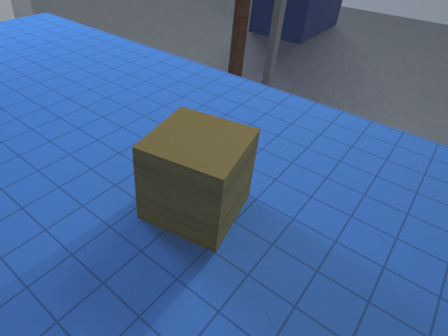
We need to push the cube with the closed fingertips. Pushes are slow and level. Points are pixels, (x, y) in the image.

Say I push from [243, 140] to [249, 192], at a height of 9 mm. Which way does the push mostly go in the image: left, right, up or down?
down

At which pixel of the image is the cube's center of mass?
[197, 174]

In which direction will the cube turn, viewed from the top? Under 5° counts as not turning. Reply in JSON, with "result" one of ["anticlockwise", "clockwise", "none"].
{"result": "clockwise"}
